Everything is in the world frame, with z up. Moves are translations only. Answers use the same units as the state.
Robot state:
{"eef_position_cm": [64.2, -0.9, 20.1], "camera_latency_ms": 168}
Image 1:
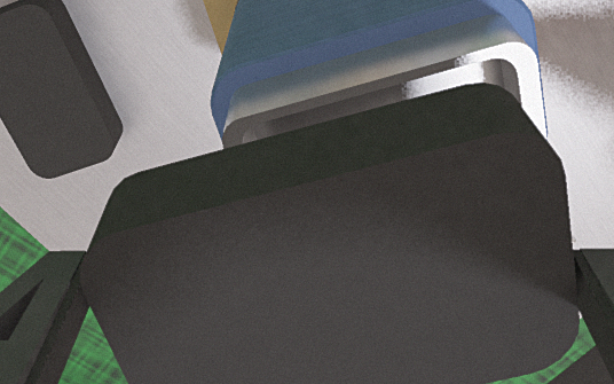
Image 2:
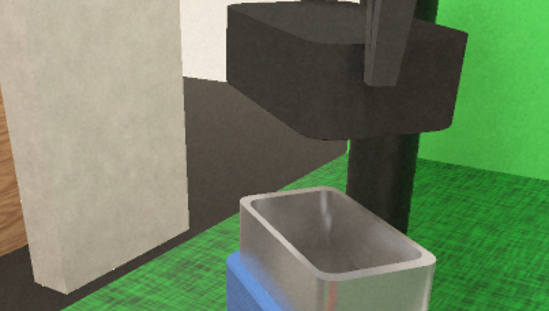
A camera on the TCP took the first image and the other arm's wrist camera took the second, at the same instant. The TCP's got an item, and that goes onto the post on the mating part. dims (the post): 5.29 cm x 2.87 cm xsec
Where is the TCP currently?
[64.2, -0.9, 20.1]

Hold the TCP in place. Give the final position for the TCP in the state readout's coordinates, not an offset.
[64.2, -0.9, 20.1]
